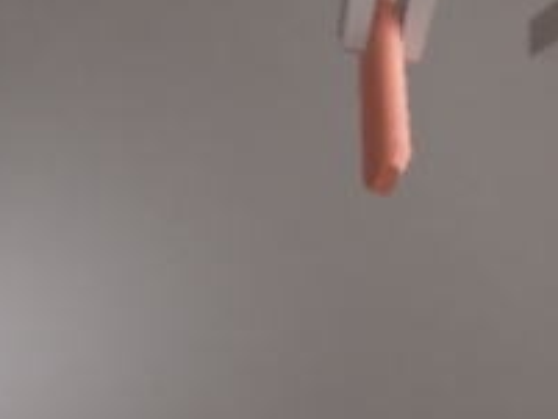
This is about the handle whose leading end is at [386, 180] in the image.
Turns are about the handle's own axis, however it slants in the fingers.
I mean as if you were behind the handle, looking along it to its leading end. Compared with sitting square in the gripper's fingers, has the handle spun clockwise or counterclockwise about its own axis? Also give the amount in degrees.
counterclockwise, 6°
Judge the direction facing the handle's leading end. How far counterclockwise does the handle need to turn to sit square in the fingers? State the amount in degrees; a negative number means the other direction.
6
